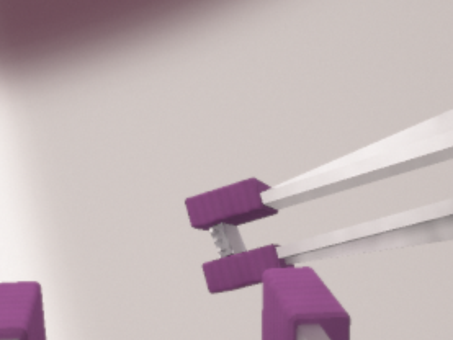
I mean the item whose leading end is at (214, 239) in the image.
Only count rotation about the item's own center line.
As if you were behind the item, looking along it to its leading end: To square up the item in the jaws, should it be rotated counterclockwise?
yes
